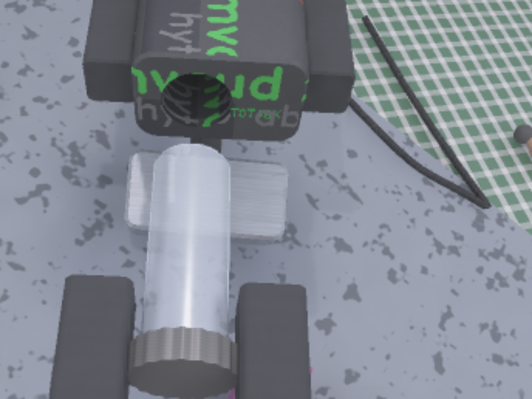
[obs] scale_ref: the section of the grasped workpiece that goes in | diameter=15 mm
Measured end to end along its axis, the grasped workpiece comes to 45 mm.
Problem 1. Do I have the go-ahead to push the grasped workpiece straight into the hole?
Not yet. Tilt the grasped workpiece's back end 3 degrees nearer to the camera, pivoting on its tip. Shift the grasped workpiece 5.9 mm further from the camera. Then guide it straight in.
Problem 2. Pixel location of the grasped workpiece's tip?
(192, 166)
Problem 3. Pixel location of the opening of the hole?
(196, 101)
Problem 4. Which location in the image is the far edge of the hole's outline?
(195, 127)
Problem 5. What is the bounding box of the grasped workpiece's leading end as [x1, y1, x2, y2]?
[158, 143, 226, 186]
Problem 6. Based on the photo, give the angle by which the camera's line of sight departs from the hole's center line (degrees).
44 degrees
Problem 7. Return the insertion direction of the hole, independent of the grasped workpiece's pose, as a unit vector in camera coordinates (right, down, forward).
[0.01, -0.86, 0.51]
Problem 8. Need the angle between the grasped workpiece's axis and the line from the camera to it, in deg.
52 degrees
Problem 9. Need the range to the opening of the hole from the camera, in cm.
15.8 cm
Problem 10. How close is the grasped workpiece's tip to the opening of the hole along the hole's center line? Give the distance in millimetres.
24.0 mm
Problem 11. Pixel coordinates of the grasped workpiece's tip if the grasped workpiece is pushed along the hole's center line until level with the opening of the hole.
(196, 80)
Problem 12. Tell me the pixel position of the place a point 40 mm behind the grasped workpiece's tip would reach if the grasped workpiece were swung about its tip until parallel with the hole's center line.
(184, 349)
